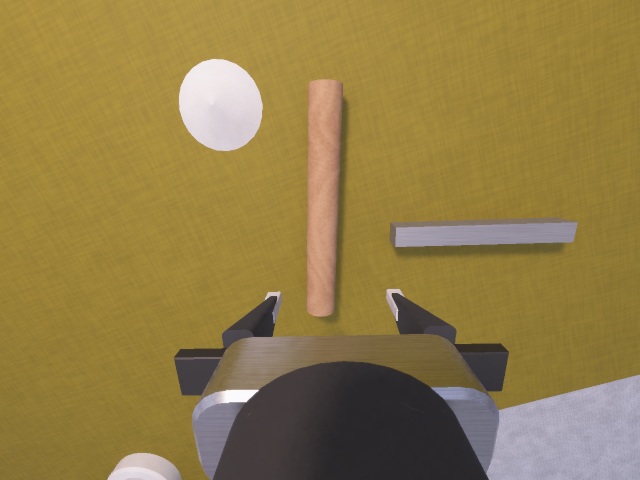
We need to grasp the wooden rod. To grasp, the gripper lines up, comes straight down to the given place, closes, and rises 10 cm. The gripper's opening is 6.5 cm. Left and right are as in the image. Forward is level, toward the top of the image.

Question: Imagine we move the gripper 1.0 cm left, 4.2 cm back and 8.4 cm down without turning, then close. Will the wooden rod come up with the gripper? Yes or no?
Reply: No

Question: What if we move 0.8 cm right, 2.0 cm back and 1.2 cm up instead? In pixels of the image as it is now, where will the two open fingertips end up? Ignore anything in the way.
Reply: [292, 336] and [400, 334]

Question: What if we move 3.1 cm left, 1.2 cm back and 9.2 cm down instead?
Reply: [265, 262] and [332, 260]
